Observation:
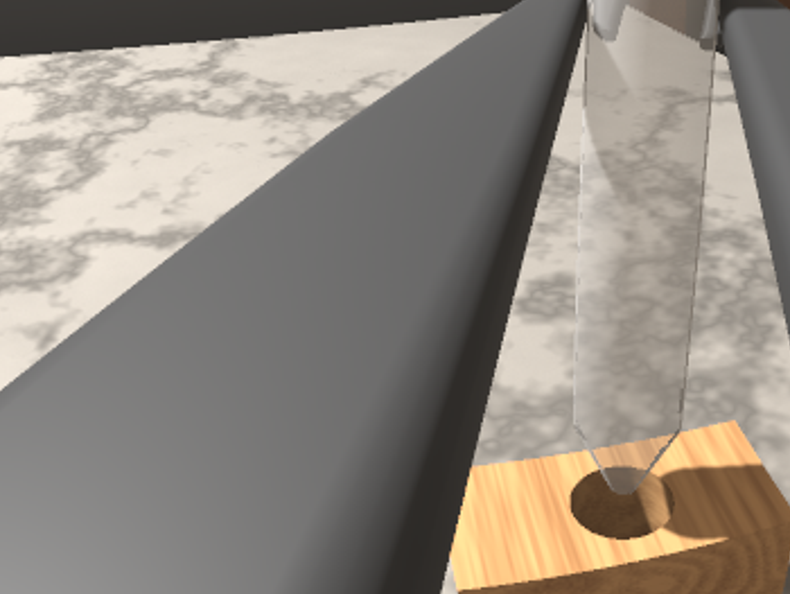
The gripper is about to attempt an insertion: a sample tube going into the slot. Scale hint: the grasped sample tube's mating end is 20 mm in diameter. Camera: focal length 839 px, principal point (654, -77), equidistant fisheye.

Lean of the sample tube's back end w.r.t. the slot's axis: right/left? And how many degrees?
right, 2°
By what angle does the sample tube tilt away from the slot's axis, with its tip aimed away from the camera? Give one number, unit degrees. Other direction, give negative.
-4
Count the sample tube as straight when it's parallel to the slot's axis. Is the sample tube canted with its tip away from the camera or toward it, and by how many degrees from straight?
Tip toward the camera, 4°
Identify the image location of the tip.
(623, 486)
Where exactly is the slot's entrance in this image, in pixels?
(621, 501)
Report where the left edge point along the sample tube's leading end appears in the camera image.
(610, 485)
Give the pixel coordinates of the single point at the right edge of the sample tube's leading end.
(636, 486)
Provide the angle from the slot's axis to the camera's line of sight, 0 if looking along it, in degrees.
41°
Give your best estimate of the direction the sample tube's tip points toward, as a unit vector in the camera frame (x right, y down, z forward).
[-0.06, 0.99, 0.10]
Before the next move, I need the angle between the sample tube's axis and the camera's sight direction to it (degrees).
46°
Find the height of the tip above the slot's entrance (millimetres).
4.9 mm
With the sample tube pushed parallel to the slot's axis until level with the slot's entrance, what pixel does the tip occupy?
(623, 501)
